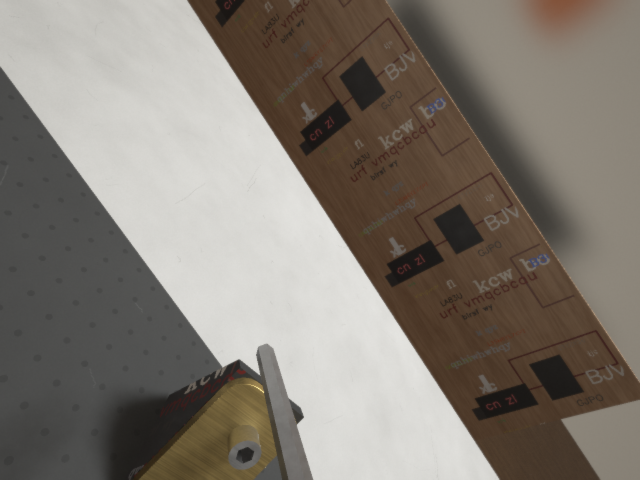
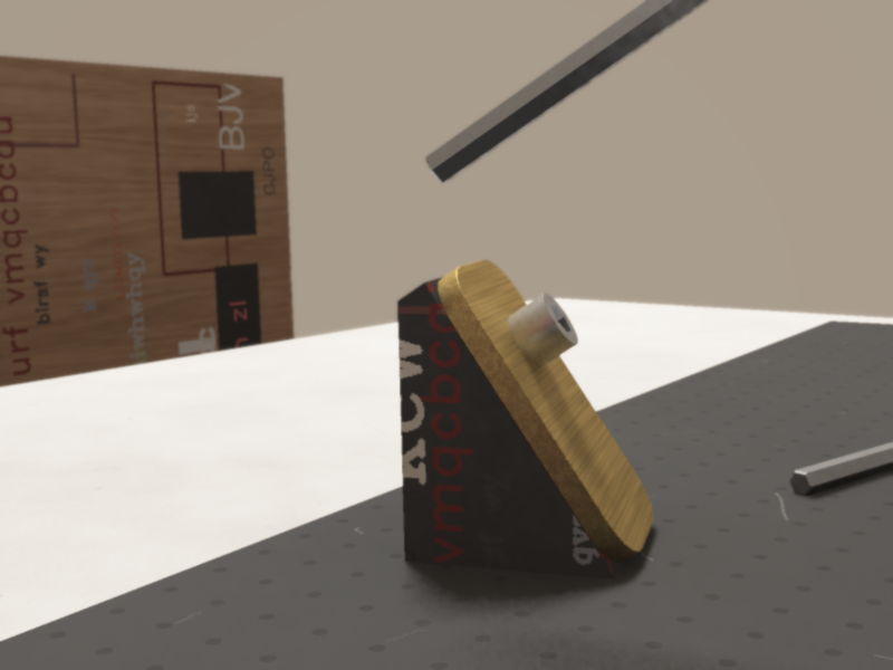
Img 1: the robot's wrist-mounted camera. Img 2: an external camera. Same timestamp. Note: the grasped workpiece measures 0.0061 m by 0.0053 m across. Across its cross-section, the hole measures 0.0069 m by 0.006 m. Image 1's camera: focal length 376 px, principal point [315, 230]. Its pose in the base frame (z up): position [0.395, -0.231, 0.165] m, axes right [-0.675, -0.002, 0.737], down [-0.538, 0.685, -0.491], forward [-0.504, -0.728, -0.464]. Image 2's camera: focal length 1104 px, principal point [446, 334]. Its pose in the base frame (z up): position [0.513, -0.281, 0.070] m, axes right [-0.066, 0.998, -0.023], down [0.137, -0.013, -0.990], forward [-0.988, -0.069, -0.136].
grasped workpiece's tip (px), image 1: [264, 351]
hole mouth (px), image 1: [245, 455]
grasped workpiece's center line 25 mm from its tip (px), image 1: [276, 396]
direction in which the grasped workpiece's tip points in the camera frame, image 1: [-0.26, -0.20, 0.95]
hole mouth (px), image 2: [561, 318]
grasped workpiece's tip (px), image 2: [435, 170]
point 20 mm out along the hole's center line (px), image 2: [649, 261]
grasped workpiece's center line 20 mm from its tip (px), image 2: [530, 103]
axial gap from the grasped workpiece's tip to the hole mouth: 1 mm
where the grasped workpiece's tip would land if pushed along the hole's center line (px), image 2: [429, 174]
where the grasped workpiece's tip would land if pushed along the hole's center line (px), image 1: [264, 349]

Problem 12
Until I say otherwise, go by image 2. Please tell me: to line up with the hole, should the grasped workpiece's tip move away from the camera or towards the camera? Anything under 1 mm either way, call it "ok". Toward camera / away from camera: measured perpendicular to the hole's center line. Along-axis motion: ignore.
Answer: away

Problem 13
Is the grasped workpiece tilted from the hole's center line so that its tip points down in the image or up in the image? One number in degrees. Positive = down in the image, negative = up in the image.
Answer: -1.0

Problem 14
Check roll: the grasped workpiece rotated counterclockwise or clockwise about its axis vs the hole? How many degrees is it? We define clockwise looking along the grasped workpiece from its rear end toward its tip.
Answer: 2.3° counterclockwise
